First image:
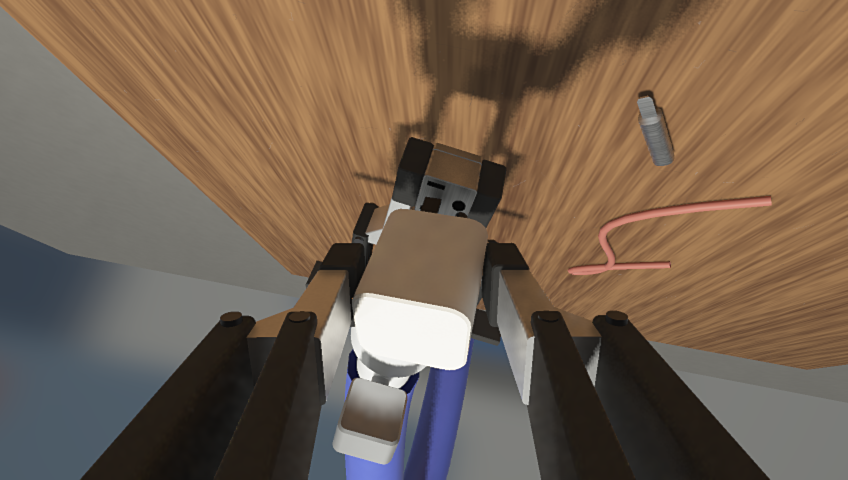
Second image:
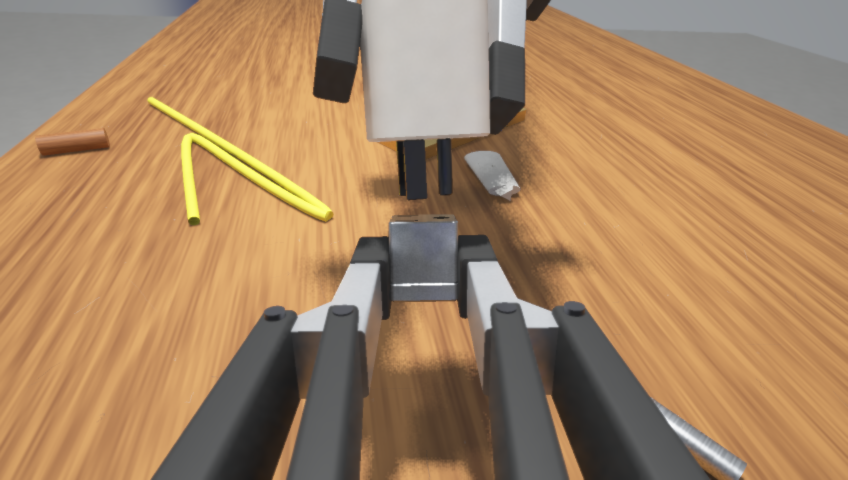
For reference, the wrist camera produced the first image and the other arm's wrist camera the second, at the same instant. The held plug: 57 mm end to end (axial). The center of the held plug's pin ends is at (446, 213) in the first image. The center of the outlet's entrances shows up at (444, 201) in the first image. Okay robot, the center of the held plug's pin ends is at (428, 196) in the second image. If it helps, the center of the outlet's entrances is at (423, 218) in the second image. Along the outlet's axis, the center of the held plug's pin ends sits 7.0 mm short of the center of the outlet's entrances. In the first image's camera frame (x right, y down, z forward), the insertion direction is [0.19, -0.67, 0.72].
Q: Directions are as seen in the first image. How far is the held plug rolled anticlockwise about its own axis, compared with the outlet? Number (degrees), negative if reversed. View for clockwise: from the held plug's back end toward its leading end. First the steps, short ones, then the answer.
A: Across its leading end, its midline runs from (425, 210) to (467, 216)
Matched to the outlet, that would run from (426, 206) to (466, 220)
So it's rolled about 13° anticlockwise
Answer: 13
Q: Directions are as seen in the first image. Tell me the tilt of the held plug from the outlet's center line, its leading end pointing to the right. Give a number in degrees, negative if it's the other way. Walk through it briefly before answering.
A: Leading end at (446, 213)
50 mm back along its center line: (415, 317)
If it were straight, that would be at (421, 315)
The difference has a component of 5.9 px to the left
At about 3.27 px/mm, that's 5.9 / 3.27 = 1.8 mm
Its back end leans asin(1.8 / 50) = 2° that way, so its leading end points to the right
Answer: 2
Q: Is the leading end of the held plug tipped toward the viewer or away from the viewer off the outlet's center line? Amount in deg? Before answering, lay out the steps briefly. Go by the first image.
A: Leading end at (446, 213)
50 mm back along its center line: (415, 317)
If it were straight, that would be at (421, 315)
The difference has a component of 3.3 px away from the viewer
At about 1.99 px/mm, that's 3.3 / 1.99 = 1.7 mm
Its back end leans asin(1.7 / 50) = 2° that way, so its leading end points toward the viewer
Answer: Toward, 2 degrees
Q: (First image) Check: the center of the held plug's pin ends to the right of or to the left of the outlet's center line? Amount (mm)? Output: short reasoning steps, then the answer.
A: Leading end at (446, 213), outlet at (444, 201)
Gap along the axis ≈ 7.0 mm
Pushed straight in, it lands at (449, 202)
Its miss has a component of 4.6 px to the right
Scale that way ≈ 2.53 px/mm
Offset = 4.6 / 2.53 = 1.8 mm
Answer: Right, 1.8 mm
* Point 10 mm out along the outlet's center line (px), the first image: (440, 217)
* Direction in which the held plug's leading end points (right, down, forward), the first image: [0.23, -0.68, 0.70]
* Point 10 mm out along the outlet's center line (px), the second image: (422, 186)
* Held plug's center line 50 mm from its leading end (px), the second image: (420, 29)
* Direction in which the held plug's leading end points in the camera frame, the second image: [0.05, 0.98, 0.21]
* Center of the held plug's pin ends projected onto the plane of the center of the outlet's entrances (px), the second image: (428, 217)
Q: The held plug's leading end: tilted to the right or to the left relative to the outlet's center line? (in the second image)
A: Right
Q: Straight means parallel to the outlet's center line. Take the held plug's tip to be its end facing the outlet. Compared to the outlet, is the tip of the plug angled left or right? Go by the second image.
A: Right.
